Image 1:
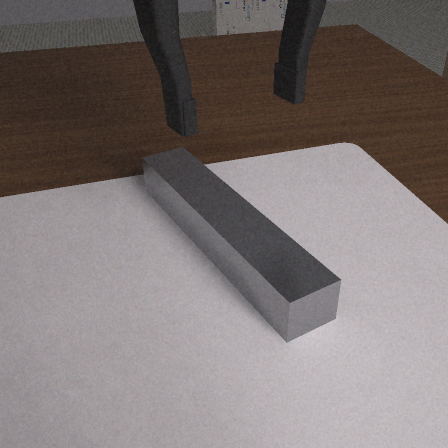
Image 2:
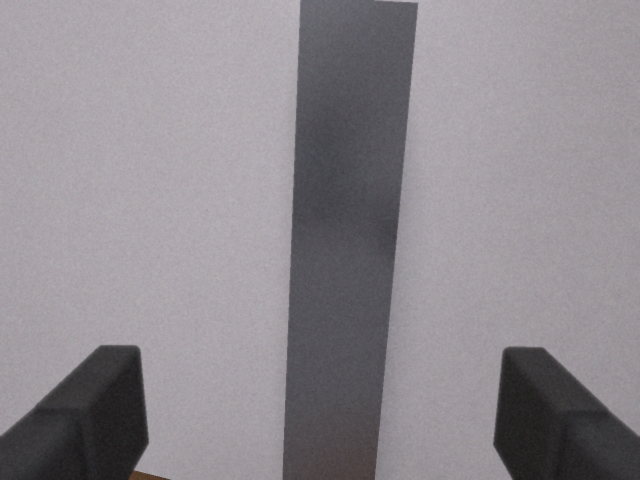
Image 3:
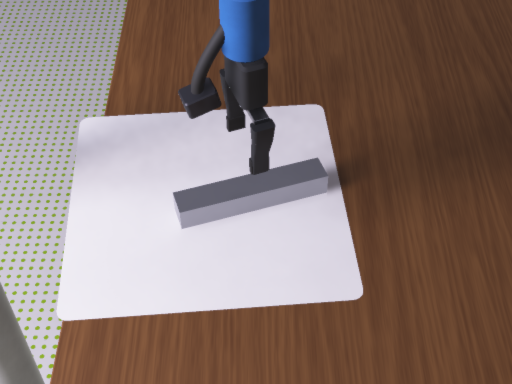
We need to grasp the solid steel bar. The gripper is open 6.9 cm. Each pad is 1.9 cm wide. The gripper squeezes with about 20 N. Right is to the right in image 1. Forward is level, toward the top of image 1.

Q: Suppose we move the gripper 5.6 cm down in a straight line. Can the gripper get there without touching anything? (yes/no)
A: yes
